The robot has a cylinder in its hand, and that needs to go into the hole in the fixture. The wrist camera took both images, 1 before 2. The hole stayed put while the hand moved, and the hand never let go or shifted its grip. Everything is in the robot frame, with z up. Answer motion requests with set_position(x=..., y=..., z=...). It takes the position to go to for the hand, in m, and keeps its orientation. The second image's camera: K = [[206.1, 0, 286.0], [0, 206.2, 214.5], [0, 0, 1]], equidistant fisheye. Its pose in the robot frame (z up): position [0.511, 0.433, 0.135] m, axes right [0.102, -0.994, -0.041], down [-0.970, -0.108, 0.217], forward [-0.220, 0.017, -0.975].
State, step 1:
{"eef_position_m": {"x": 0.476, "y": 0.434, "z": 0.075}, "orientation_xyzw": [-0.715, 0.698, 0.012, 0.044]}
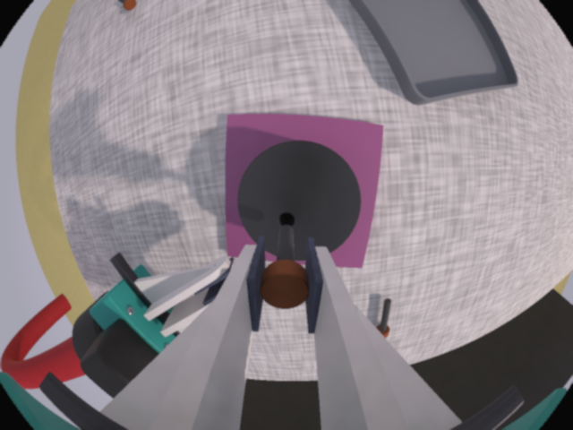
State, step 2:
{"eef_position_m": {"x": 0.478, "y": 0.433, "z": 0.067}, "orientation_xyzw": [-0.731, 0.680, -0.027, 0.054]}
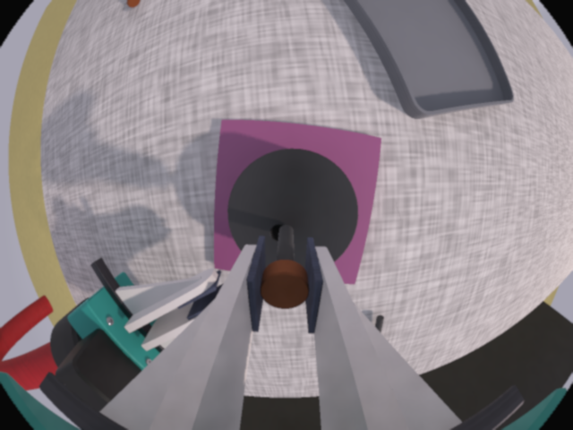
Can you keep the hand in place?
set_position(x=0.478, y=0.433, z=0.067)
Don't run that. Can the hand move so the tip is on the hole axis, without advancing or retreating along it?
set_position(x=0.476, y=0.437, z=0.067)
